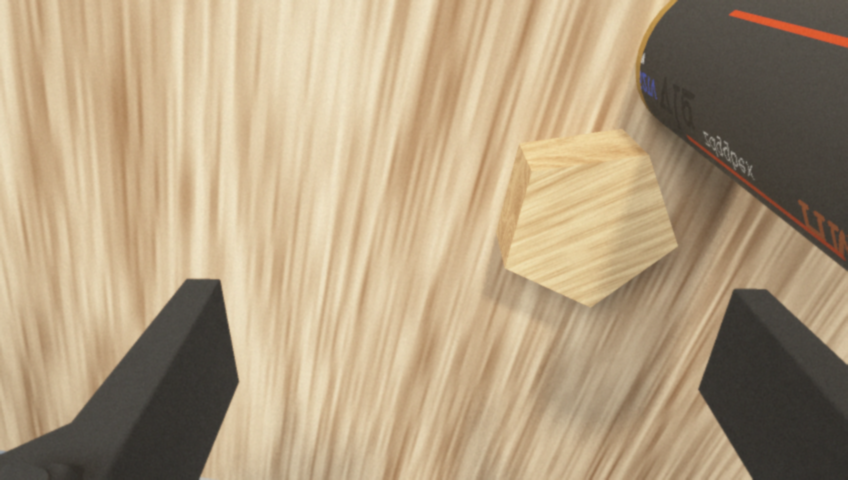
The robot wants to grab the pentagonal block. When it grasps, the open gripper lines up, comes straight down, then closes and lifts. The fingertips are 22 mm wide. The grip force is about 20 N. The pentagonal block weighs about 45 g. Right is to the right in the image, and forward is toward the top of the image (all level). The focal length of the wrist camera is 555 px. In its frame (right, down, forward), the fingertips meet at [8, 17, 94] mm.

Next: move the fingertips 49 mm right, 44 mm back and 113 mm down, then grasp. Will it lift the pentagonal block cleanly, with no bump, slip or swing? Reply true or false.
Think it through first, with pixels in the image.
Open fingertips: [466, 239] and [678, 243]
Their height above the table: 17 mm
Way in: clear.
The fingers overlap it by 11 mm from their tips.
Width at the pads: 62 mm
Once gripped, the pads press on it head-on.
Weight: about 45 g
Center of mass: [580, 215], 10 mm horizontally from the middle of where it's gripped
The pads can hold that.
Answer: true

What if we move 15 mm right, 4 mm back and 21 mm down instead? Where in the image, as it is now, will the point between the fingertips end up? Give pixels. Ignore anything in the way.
[537, 287]

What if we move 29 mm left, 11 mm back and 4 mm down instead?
[311, 370]
